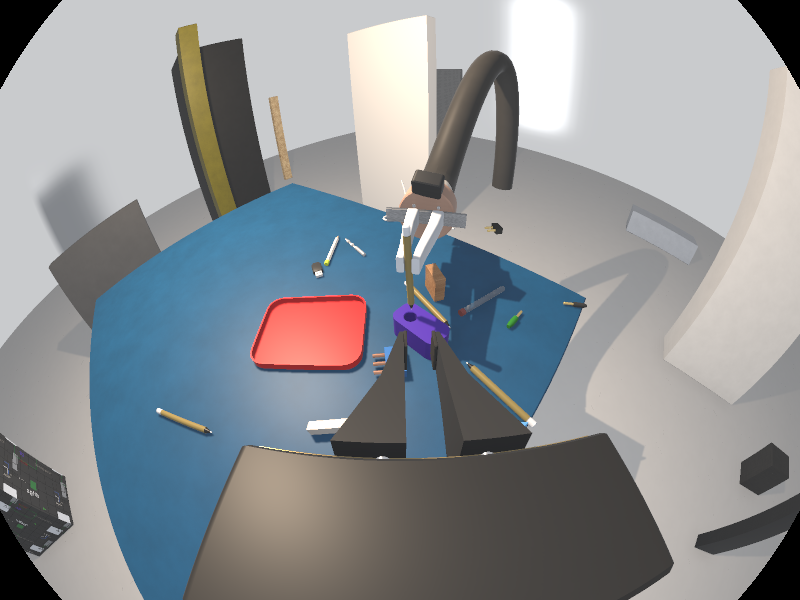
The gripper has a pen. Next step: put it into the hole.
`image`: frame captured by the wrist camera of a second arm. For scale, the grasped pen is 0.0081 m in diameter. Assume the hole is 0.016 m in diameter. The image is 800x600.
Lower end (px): (411, 309)
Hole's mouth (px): (410, 316)
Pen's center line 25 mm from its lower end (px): (410, 293)
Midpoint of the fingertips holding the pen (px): (407, 265)
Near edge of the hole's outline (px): (410, 321)
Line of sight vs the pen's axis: 47°
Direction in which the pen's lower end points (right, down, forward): [0.07, 0.75, 0.65]
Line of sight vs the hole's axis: 43°
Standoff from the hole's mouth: 9 mm
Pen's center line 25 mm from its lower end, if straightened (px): (411, 294)
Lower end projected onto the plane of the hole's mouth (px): (411, 314)

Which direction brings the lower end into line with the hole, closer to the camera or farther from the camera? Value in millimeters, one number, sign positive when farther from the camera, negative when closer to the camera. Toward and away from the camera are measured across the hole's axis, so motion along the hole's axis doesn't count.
-3

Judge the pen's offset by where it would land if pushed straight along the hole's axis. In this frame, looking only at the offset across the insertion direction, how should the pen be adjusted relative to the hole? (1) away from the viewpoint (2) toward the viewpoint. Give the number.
2

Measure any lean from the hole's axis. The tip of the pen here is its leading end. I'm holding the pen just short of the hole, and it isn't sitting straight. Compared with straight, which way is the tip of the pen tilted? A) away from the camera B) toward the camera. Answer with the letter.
B

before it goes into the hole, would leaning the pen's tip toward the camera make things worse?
yes
